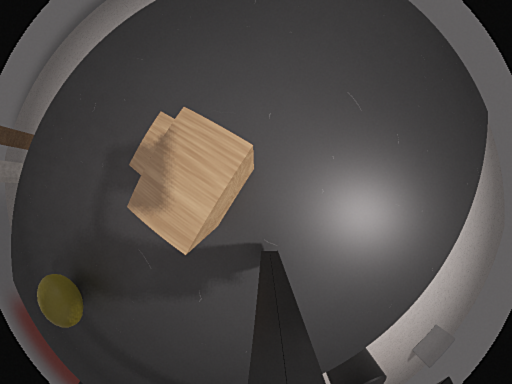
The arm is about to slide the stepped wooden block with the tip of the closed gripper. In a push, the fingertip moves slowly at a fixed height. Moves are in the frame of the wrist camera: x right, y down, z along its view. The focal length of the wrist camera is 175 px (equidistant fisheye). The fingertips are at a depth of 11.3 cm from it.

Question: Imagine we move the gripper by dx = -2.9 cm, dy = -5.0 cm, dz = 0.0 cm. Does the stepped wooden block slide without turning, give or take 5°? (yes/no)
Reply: no

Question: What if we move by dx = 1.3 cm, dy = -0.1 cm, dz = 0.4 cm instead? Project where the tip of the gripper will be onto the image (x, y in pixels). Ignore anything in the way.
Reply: [286, 256]

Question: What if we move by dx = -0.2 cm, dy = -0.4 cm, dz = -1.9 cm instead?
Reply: [268, 264]

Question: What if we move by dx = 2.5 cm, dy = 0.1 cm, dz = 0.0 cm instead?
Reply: [304, 259]
